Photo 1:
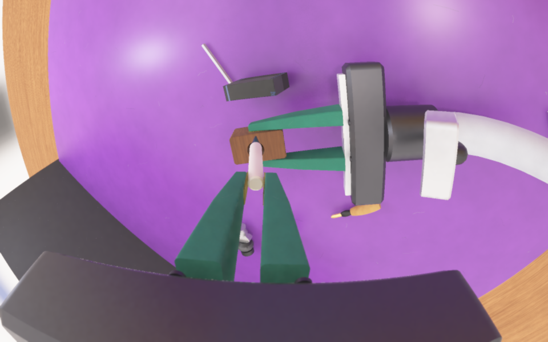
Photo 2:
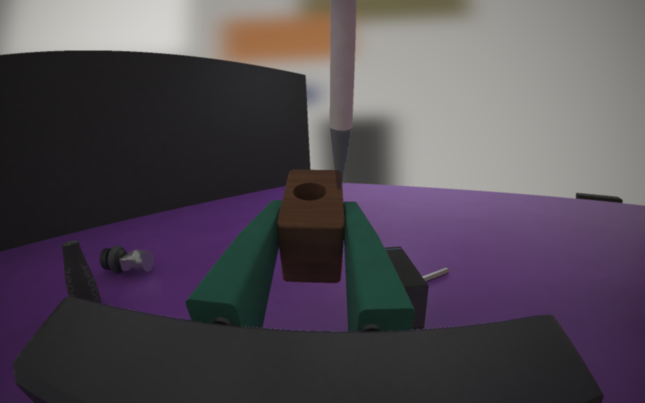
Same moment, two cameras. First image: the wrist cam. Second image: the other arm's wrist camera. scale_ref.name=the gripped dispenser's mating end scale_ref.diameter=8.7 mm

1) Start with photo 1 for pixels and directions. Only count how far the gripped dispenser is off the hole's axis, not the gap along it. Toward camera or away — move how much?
13.7 mm away from the camera.

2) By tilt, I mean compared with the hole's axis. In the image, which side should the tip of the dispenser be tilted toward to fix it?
Right

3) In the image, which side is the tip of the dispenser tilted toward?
Left

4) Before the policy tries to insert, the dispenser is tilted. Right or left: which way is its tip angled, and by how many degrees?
Left, 3 degrees
